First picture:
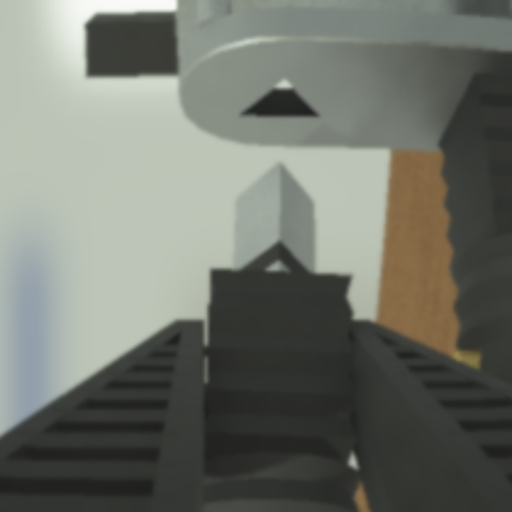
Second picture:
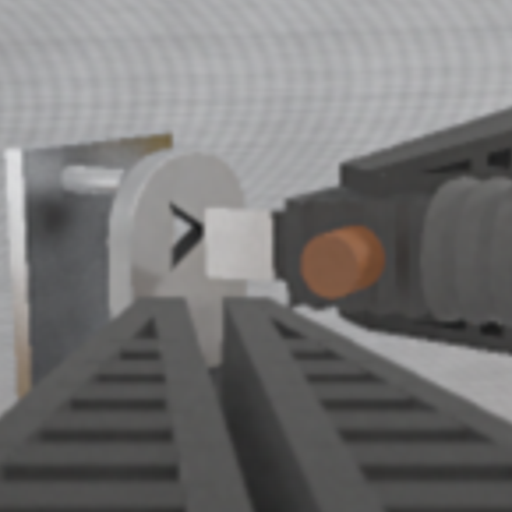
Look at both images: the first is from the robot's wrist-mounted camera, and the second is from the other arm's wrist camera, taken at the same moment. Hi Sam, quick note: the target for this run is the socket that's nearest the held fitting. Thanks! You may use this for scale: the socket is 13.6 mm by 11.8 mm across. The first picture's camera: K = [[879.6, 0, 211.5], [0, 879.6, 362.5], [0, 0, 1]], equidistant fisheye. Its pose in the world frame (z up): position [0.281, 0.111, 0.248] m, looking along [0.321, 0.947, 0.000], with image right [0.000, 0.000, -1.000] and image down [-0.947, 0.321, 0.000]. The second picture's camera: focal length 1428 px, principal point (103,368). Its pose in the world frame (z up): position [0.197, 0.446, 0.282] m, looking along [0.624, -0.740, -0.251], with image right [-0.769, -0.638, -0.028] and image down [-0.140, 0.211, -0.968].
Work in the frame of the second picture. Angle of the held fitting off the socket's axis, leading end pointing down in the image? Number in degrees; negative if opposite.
5

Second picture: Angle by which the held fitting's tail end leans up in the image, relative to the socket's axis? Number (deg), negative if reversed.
5

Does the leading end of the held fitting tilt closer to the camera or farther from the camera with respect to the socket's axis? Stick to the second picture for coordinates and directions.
closer

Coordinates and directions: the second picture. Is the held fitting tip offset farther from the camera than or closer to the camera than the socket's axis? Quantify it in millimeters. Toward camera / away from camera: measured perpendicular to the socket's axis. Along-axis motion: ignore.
closer, 4.6 mm

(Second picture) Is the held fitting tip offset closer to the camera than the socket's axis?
yes

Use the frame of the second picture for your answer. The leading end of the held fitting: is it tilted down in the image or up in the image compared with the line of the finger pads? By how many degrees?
down, 2°

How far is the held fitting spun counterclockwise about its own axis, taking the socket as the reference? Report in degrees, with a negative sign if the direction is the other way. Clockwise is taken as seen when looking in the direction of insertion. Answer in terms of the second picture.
0
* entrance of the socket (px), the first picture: (281,104)
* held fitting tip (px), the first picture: (276,186)
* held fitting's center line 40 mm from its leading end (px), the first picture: (273,430)
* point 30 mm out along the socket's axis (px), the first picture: (286,285)
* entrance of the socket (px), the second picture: (184,234)
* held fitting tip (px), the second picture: (215,240)
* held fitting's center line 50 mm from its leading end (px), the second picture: (471,249)
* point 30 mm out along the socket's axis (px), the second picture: (306,250)
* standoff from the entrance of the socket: 12.1 mm
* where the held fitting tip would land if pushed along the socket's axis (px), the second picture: (168,234)
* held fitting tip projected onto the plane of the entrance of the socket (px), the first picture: (274,118)
